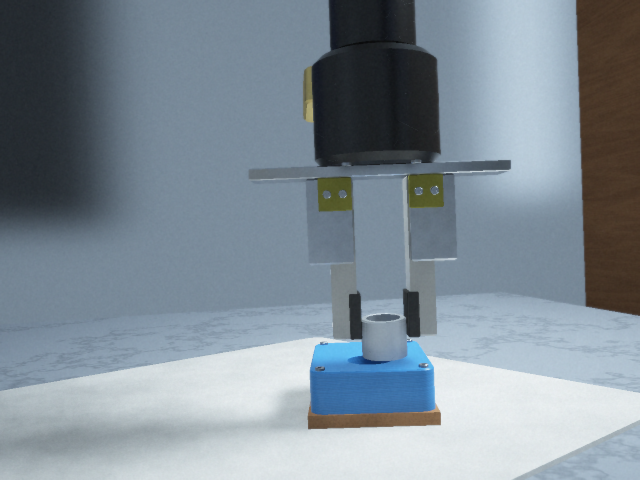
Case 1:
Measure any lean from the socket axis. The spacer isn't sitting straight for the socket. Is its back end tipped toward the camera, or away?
Toward
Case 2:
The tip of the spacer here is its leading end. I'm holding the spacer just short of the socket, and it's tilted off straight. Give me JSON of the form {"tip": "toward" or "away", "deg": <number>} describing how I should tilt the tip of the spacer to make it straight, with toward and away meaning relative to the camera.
{"tip": "toward", "deg": 4}
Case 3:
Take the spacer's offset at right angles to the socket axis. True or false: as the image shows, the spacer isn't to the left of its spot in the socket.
True
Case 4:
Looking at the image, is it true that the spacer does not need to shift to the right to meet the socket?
Yes
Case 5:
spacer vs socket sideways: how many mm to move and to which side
8.1 mm, left
